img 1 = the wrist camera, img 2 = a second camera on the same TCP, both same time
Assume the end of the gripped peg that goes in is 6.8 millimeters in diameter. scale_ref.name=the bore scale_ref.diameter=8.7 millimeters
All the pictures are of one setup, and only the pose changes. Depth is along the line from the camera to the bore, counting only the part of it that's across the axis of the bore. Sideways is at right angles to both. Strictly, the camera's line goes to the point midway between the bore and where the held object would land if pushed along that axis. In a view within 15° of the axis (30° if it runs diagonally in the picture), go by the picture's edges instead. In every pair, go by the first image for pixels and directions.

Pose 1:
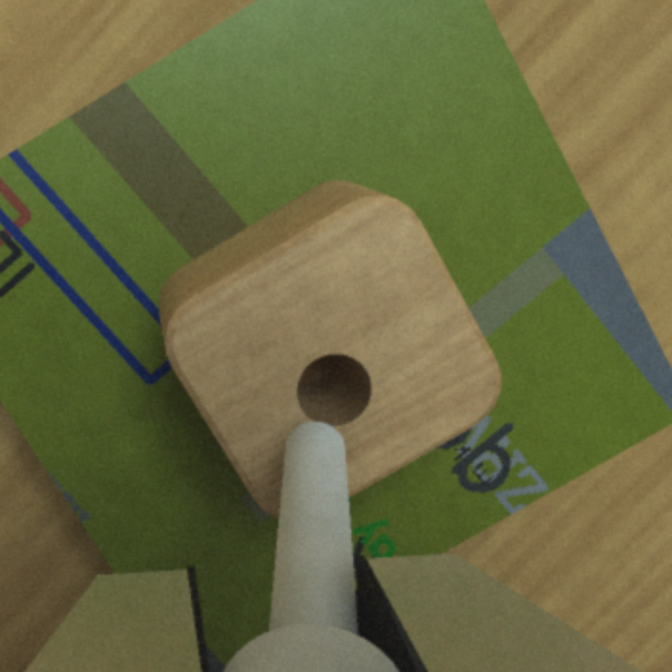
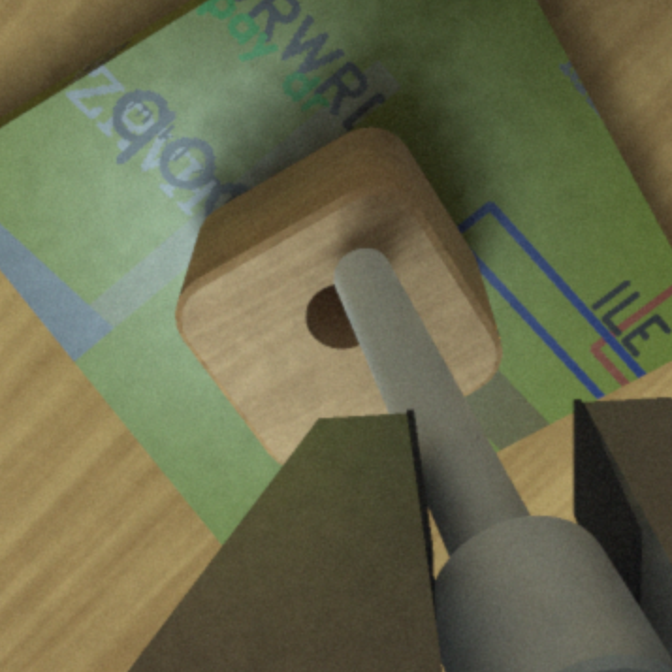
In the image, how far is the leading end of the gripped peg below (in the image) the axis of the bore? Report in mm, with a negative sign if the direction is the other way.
6.4

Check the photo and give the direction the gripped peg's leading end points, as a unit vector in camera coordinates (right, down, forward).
[0.14, -0.22, 0.97]

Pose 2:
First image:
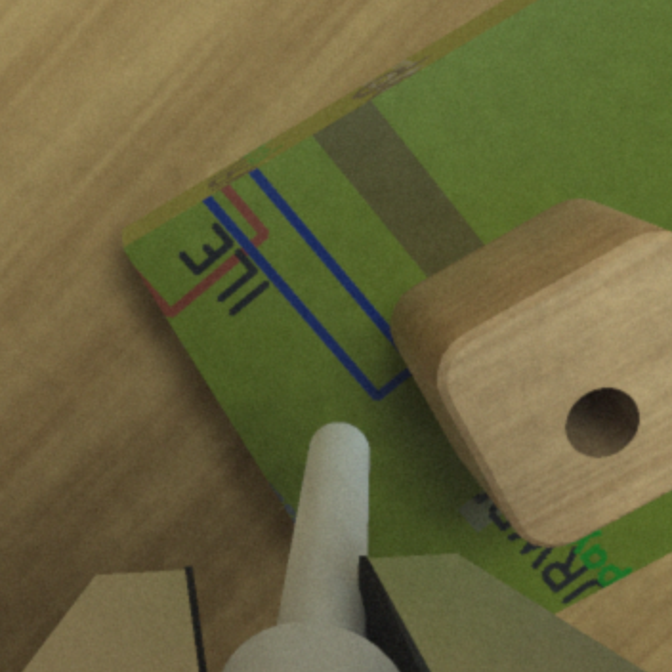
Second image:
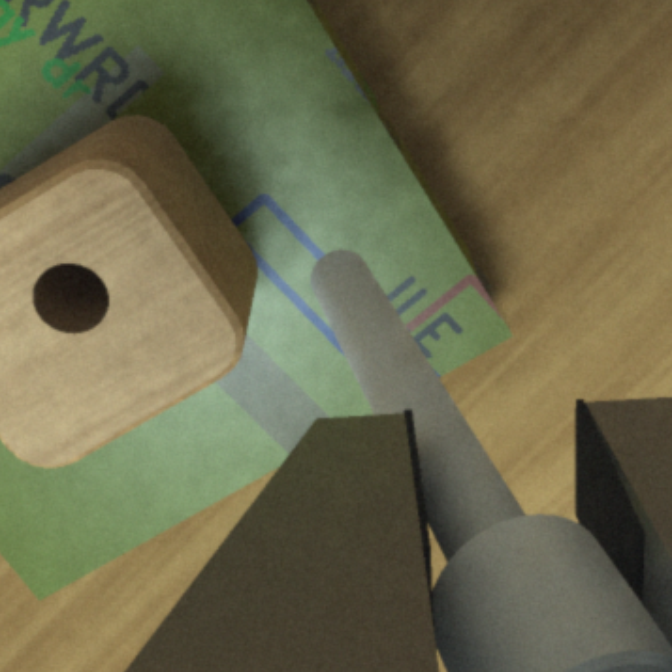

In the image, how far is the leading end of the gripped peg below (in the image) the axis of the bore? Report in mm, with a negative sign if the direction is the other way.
2.5

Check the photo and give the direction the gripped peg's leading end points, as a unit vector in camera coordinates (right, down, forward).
[0.19, -0.22, 0.96]

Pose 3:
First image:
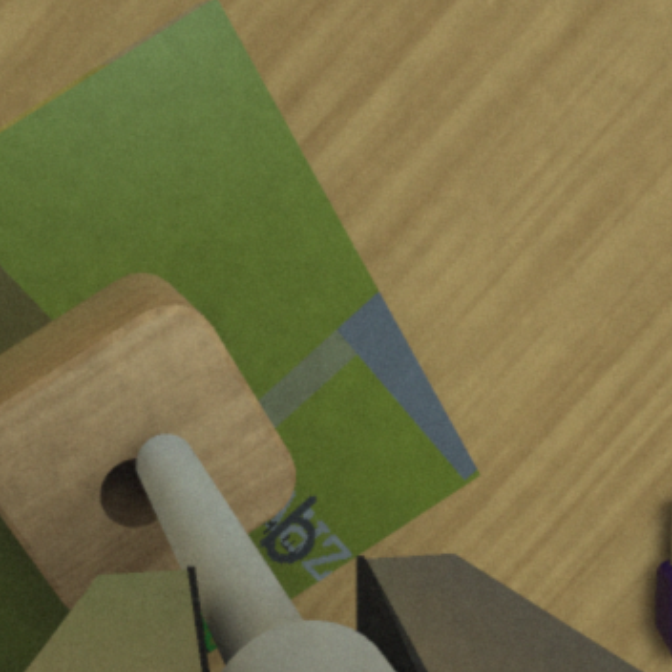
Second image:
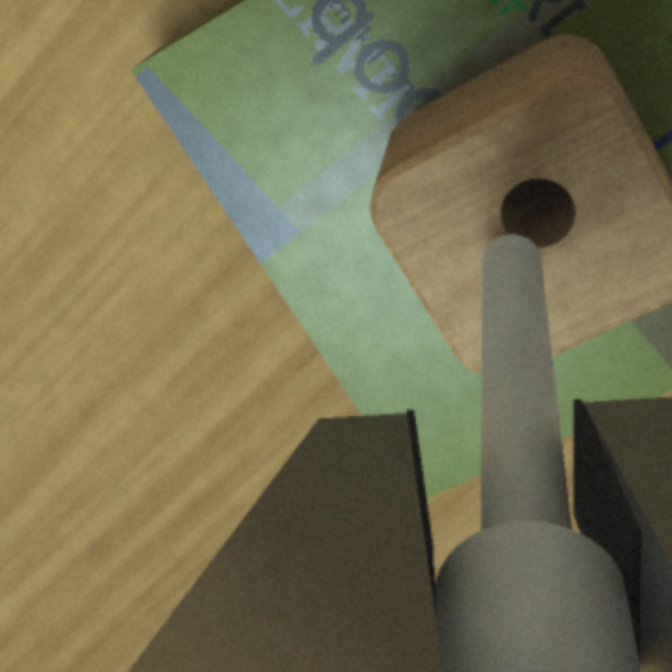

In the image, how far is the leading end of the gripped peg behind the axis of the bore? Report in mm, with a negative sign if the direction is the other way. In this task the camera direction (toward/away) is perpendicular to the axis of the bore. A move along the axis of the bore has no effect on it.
-3.2

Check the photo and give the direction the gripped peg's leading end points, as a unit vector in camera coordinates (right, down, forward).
[-0.17, -0.19, 0.97]

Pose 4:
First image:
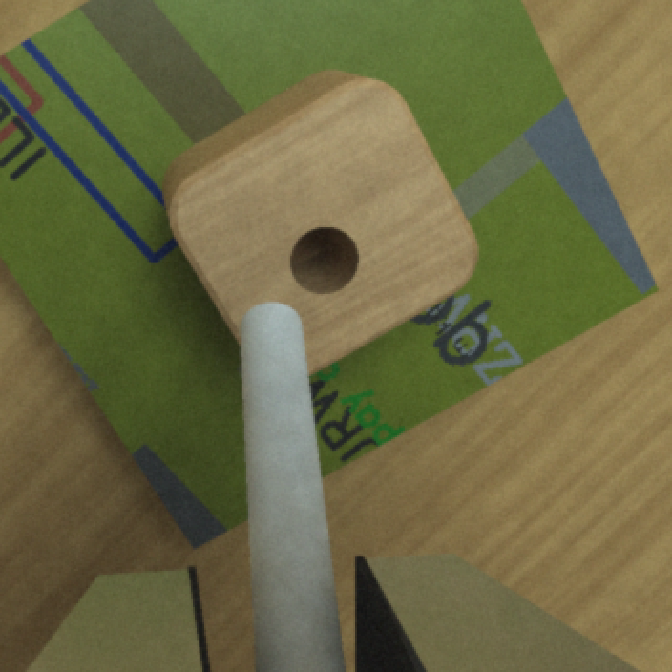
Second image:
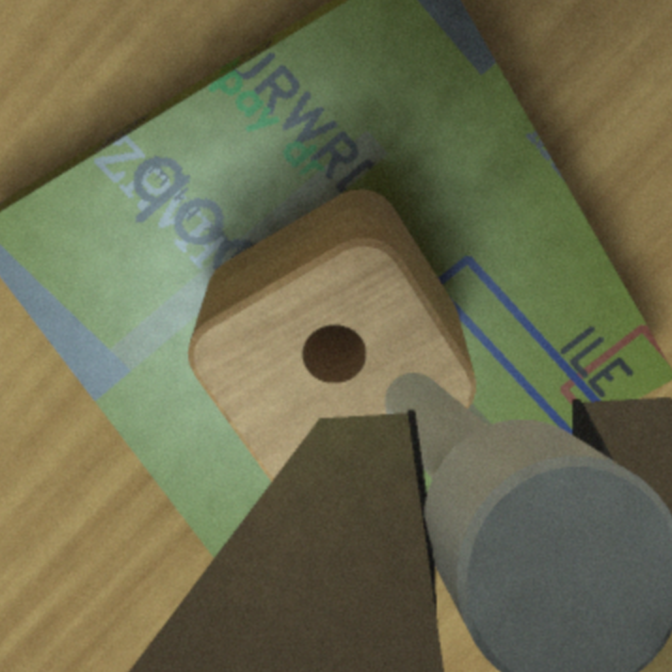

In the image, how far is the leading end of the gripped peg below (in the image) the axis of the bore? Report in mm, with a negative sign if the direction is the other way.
3.1

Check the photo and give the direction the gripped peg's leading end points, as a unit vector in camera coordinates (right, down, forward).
[0.03, -0.58, 0.81]
